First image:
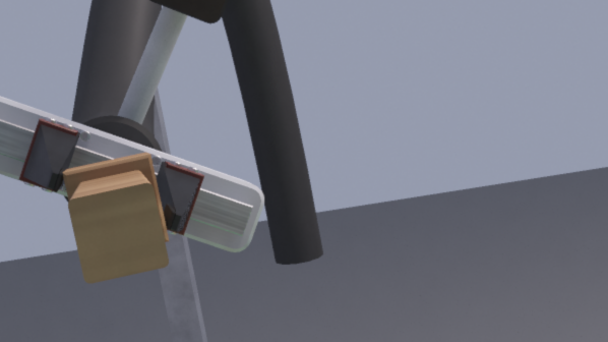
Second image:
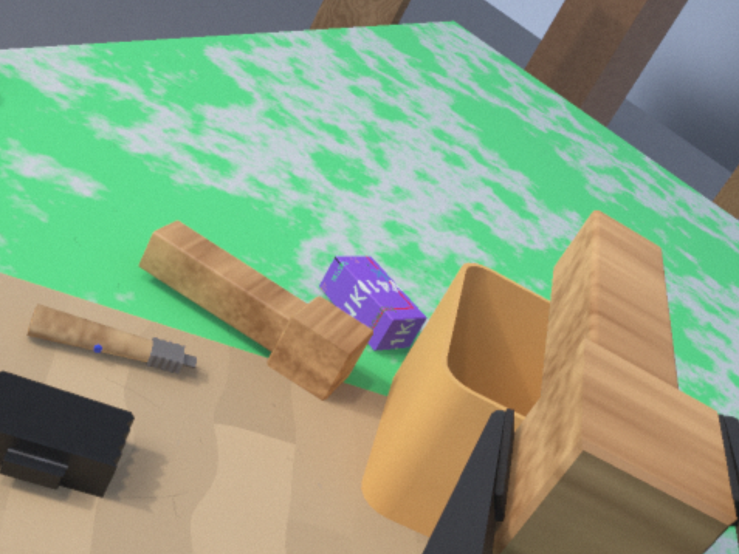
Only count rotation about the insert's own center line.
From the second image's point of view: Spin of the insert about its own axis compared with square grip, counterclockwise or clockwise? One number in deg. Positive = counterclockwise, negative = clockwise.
-31
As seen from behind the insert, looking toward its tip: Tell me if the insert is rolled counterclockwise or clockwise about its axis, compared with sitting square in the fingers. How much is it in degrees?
Clockwise, 31 deg
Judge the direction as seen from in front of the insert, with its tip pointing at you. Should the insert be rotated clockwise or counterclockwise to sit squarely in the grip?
Clockwise
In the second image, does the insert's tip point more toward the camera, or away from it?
Away
